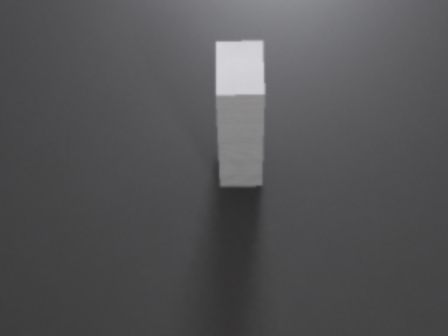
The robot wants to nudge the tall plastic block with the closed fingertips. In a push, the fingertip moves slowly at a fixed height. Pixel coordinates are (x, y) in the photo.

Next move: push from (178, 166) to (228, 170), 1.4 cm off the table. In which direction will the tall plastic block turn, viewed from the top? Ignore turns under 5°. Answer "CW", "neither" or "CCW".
CCW
